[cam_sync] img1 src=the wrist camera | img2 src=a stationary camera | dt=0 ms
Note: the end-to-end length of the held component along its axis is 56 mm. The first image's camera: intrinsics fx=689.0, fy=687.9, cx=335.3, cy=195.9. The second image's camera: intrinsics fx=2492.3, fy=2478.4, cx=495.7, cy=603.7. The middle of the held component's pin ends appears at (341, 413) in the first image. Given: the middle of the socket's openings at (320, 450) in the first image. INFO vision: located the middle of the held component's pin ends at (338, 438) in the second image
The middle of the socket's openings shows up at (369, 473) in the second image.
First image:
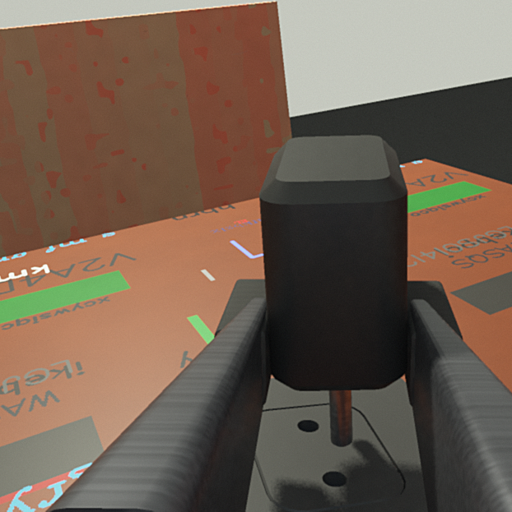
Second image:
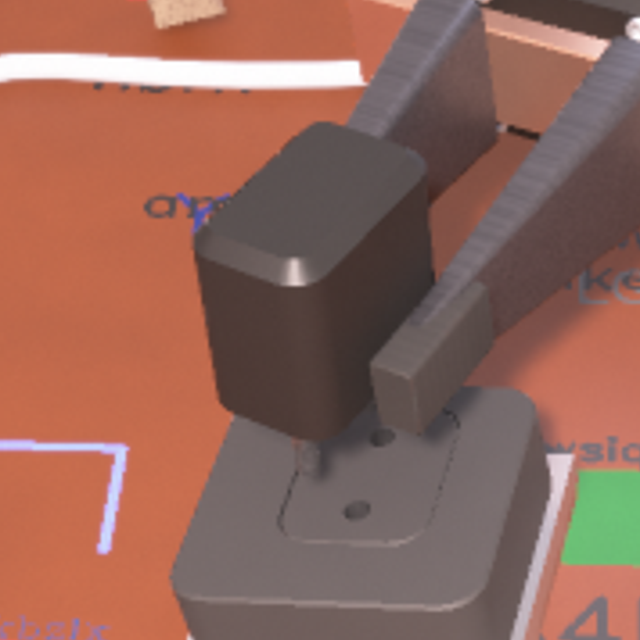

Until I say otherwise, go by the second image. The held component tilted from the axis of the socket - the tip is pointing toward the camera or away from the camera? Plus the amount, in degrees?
2.2 degrees away
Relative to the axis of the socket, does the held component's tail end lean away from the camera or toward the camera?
toward
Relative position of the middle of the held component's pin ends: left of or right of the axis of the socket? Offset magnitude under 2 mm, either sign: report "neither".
left
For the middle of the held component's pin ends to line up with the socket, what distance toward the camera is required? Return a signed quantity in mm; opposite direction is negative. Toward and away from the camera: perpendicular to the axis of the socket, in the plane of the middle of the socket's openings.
1.7
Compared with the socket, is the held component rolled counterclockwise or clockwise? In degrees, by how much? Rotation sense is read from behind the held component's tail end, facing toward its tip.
18.8 degrees clockwise
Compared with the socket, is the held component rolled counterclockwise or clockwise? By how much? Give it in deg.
18.8 degrees clockwise
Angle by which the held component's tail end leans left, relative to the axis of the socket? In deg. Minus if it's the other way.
-7.2
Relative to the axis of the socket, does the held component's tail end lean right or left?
right
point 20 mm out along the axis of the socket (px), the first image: (328, 366)
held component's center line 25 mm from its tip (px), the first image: (338, 306)
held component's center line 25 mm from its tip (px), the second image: (326, 333)
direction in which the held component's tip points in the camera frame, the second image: [0.04, 0.68, 0.73]
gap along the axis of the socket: 8.6 mm
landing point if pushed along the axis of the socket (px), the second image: (349, 473)
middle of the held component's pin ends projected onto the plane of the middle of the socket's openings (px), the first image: (338, 448)
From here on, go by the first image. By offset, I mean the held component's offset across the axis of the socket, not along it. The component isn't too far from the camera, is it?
Yes, it is.
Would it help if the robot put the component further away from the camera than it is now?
No
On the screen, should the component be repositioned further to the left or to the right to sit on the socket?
It should be repositioned further to the left.
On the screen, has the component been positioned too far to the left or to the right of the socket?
It has been positioned too far to the right.
